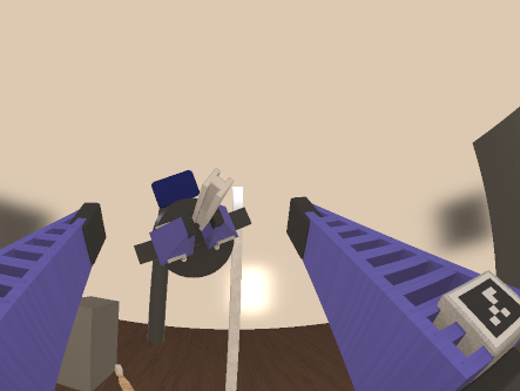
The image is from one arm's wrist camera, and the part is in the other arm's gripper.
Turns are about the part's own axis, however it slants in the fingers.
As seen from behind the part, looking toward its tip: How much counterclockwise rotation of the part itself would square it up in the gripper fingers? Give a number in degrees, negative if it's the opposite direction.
32
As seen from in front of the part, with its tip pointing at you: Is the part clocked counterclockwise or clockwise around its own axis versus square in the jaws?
counterclockwise
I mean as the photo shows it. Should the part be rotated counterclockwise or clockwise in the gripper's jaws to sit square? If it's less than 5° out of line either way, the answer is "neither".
clockwise
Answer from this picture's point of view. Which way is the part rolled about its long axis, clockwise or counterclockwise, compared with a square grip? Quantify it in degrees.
counterclockwise, 32°
